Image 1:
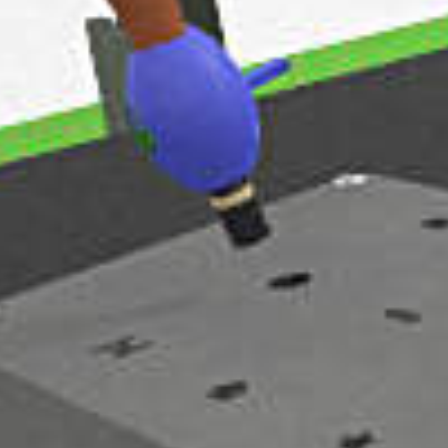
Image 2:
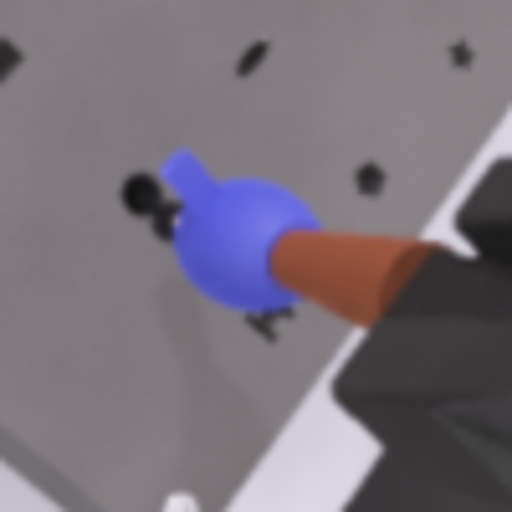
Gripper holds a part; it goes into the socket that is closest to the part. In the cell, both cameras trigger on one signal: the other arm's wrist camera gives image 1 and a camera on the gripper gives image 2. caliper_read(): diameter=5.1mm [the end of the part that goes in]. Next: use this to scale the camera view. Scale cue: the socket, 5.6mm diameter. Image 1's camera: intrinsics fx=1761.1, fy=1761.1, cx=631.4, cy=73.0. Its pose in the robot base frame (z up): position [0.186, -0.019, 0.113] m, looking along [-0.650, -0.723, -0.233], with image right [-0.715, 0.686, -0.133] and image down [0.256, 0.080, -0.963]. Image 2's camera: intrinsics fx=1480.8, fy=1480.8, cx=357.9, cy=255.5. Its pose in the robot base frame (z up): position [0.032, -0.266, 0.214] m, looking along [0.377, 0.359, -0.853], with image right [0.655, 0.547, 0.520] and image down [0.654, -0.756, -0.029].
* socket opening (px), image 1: (290, 281)
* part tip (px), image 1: (252, 239)
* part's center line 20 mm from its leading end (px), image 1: (187, 97)
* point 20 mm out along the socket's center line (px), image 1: (261, 130)
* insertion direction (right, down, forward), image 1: [0.13, 0.96, 0.23]
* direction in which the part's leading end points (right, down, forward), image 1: [0.33, 0.90, 0.30]
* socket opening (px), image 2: (142, 194)
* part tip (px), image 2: (168, 221)
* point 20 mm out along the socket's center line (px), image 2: (211, 183)
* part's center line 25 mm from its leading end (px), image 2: (281, 254)
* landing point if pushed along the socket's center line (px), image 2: (147, 223)
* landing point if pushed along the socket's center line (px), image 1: (261, 286)

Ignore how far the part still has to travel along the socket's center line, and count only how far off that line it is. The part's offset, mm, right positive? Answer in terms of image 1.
-3.6 mm

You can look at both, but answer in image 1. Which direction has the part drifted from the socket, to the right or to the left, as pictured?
It has drifted to the left.

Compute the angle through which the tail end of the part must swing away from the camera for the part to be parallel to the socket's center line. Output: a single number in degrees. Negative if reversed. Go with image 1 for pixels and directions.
1

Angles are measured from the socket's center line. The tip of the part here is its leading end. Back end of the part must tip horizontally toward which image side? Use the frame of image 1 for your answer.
Right
